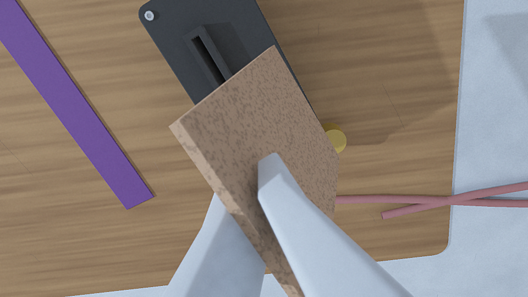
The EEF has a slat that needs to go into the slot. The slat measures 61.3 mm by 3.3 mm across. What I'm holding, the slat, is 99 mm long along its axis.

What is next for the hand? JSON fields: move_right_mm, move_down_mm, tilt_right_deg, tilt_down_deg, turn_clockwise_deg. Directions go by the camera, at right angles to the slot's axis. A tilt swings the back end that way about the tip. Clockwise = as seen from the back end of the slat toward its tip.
{"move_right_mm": -35.7, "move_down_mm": -2.3, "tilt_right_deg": 14, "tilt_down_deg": -3, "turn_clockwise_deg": 3}
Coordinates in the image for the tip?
(305, 104)
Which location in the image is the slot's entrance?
(230, 95)
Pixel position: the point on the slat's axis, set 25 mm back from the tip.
(297, 123)
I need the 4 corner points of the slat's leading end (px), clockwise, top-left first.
(268, 48), (274, 44), (339, 156), (333, 159)
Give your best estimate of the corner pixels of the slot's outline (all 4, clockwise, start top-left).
(191, 39), (198, 35), (264, 145), (257, 148)
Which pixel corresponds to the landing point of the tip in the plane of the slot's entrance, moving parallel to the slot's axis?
(302, 99)
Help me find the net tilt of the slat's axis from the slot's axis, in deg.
14.0
